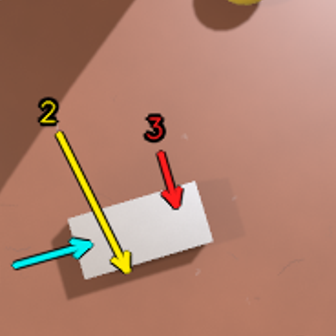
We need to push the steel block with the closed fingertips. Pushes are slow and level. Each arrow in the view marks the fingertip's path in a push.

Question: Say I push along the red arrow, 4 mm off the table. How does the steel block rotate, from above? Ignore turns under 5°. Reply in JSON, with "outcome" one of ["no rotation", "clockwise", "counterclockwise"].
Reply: {"outcome": "clockwise"}

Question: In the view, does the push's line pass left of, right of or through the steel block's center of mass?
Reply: Right of it

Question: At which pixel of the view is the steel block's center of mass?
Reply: (140, 229)

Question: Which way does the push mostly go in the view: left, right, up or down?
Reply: down

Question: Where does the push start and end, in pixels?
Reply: From (160, 153) to (176, 205)
